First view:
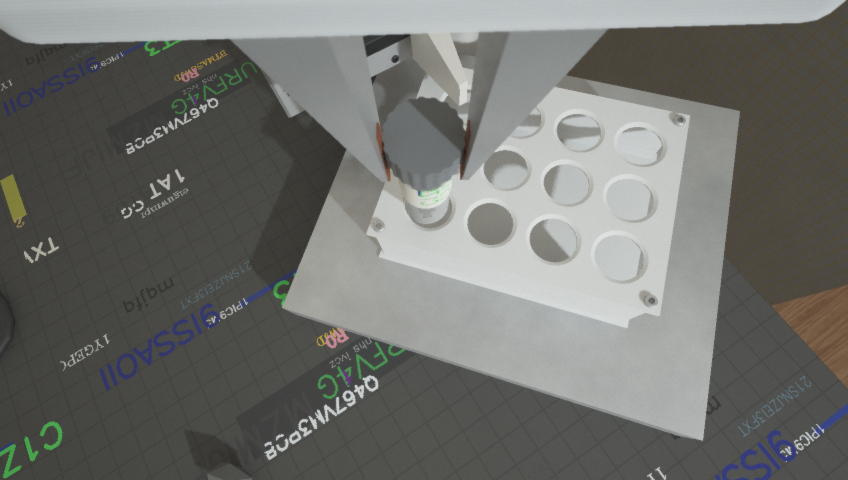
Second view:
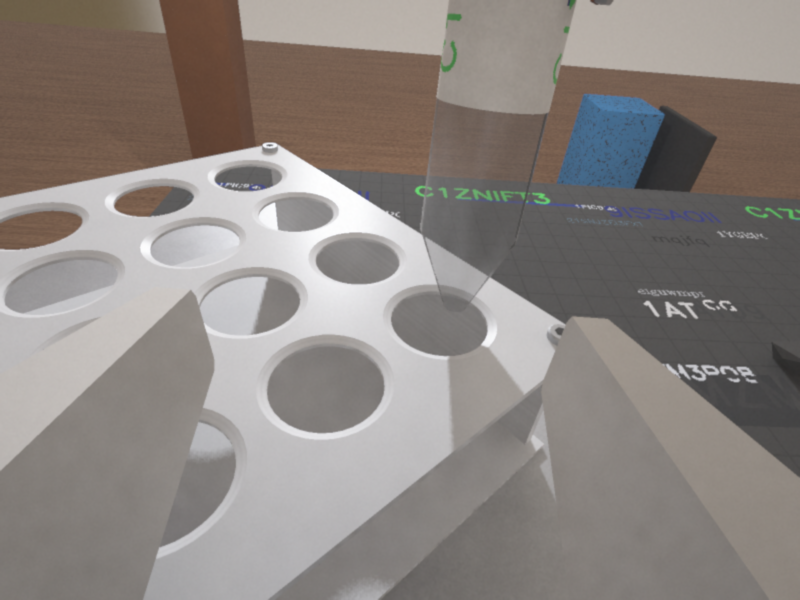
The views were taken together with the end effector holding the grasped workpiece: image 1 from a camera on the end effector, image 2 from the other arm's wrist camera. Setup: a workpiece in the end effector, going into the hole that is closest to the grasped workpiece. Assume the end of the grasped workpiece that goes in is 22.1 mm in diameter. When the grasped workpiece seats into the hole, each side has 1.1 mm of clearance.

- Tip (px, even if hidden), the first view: [426, 212]
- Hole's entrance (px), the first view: [429, 206]
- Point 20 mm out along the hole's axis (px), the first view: [427, 191]
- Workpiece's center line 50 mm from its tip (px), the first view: [425, 181]
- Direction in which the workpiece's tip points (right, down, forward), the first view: [0.02, 0.20, 0.98]
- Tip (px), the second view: [454, 306]
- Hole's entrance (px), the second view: [440, 318]
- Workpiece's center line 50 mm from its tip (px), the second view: [494, 89]
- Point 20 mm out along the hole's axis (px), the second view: [451, 250]
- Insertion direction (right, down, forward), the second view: [-0.07, 0.78, 0.62]
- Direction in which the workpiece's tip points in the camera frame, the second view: [-0.10, 0.85, 0.51]
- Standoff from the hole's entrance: 1.9 mm
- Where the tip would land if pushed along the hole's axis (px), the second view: [453, 311]
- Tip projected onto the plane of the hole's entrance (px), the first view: [426, 214]

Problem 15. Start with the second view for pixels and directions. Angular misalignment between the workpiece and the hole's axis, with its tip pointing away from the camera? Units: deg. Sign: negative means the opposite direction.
-8

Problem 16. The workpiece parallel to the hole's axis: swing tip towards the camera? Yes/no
No

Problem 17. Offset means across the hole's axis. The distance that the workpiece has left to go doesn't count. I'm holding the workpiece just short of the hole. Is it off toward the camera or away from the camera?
It's off away from the camera.

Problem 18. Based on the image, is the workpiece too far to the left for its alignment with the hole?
No

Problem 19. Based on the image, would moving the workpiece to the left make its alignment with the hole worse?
No

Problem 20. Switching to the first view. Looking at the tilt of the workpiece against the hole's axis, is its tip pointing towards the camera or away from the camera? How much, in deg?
Away, 7°

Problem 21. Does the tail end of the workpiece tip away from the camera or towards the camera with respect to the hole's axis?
Towards
